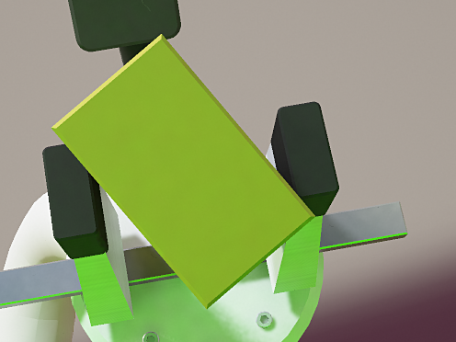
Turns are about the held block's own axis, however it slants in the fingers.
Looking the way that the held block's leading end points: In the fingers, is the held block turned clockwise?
Yes
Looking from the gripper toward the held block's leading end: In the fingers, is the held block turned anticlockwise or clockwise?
Clockwise
